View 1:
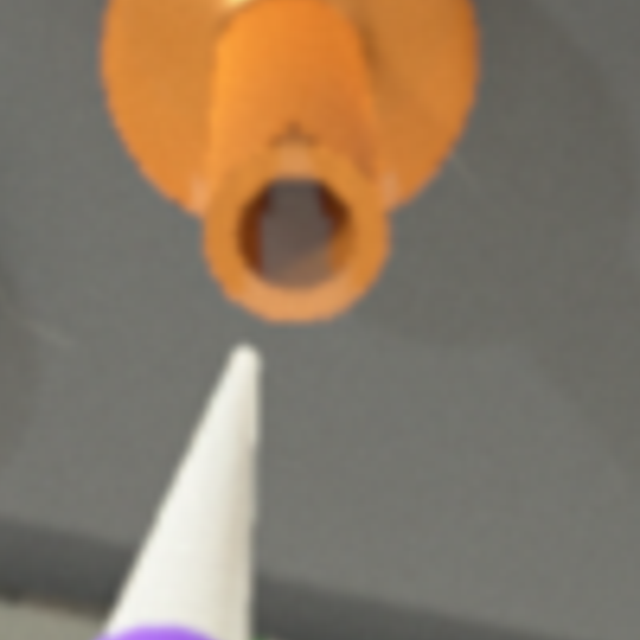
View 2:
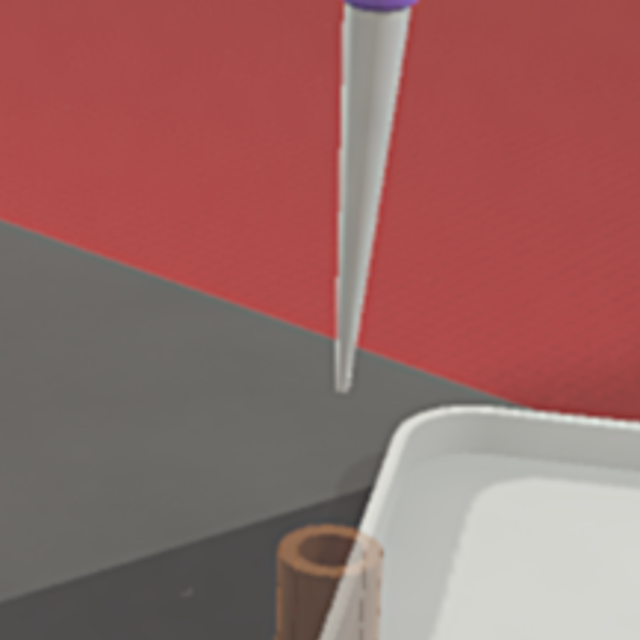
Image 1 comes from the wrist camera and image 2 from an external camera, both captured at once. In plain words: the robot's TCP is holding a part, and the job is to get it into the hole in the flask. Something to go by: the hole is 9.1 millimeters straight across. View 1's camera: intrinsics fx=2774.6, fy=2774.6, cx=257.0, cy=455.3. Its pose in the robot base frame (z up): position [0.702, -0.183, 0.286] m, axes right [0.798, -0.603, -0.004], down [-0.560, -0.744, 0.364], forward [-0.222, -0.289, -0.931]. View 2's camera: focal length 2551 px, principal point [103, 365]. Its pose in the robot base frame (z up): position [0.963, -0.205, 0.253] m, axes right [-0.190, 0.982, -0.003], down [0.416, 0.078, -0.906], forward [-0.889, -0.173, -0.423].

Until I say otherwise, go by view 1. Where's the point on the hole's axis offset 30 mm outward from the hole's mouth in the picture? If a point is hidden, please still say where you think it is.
[300, 369]

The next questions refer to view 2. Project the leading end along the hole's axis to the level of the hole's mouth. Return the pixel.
[336, 535]

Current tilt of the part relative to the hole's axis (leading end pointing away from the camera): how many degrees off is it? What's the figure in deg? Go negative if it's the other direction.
-3

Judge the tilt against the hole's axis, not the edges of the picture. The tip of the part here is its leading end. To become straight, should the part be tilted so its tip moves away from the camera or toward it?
It should be tilted so its tip moves away from the camera.

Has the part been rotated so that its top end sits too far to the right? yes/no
yes

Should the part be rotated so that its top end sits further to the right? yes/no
no

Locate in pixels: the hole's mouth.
[330, 550]

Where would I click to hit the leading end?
[341, 389]

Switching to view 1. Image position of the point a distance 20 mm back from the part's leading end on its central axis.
[219, 470]

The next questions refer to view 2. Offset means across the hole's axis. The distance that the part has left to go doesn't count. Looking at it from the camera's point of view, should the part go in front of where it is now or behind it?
front

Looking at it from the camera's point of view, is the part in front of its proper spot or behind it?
behind

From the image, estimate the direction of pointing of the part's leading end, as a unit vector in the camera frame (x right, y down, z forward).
[-0.05, 0.93, 0.38]

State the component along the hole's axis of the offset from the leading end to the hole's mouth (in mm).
21.5

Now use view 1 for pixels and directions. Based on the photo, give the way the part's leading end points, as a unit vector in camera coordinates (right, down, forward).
[0.08, -0.37, 0.93]

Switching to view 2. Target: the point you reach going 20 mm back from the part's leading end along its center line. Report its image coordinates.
[355, 244]

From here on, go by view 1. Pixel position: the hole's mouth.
[295, 233]

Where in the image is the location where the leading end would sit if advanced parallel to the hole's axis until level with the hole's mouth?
[248, 264]

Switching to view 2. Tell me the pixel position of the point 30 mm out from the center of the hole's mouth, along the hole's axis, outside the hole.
[339, 343]

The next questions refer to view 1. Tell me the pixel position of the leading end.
[246, 360]

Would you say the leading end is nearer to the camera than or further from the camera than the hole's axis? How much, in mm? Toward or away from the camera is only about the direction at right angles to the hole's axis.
2.4 mm further

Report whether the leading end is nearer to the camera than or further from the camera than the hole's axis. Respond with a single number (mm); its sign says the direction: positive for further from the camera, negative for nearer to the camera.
2.4
